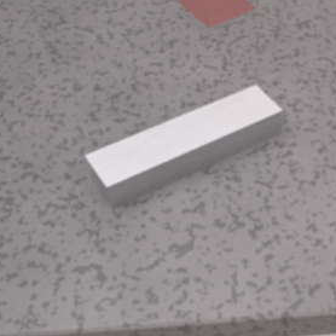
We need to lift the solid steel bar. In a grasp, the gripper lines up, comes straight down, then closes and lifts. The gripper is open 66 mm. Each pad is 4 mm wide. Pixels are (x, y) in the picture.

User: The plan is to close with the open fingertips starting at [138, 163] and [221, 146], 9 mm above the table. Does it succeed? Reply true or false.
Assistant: false
